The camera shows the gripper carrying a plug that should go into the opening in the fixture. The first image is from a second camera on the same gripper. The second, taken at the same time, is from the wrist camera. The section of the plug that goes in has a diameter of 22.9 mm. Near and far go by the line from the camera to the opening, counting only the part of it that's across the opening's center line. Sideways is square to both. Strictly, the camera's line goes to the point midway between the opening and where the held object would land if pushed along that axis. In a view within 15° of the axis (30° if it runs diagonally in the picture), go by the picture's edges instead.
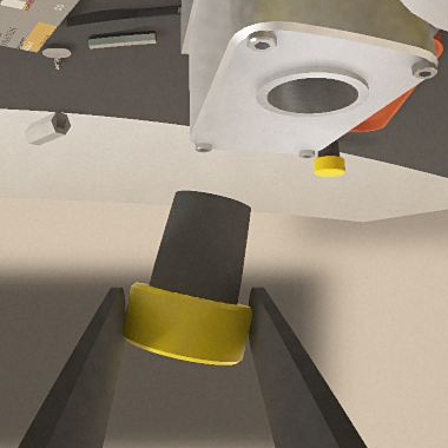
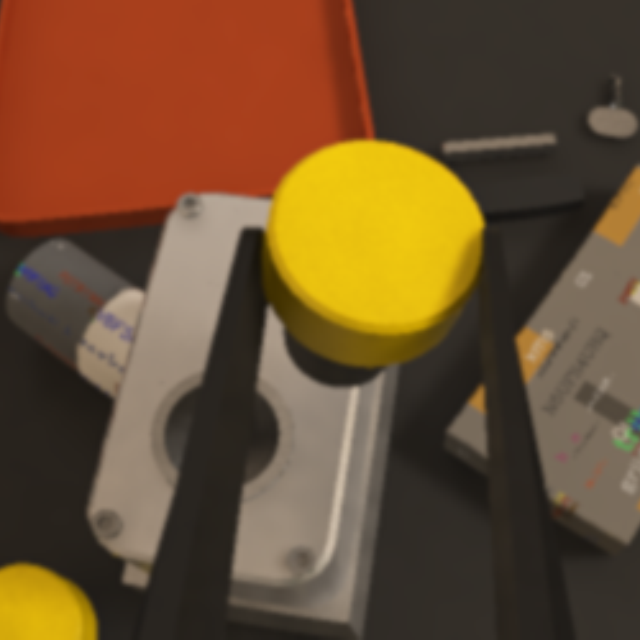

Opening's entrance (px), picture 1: (312, 97)
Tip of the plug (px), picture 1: (213, 201)
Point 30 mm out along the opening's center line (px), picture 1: (319, 212)
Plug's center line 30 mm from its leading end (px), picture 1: (188, 314)
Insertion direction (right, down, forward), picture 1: [0.00, -1.00, 0.02]
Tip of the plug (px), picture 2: (339, 335)
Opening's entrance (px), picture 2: (221, 434)
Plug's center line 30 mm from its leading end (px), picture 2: (369, 258)
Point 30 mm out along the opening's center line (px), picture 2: (189, 382)
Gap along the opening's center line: 25.5 mm
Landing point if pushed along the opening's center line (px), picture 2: (348, 384)
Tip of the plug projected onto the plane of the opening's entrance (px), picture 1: (212, 109)

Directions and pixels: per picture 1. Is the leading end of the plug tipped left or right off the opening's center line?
Right

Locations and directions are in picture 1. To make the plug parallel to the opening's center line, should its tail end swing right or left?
Right

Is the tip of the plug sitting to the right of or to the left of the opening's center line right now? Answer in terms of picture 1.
Left

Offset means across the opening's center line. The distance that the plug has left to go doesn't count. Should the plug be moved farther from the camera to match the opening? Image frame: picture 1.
No
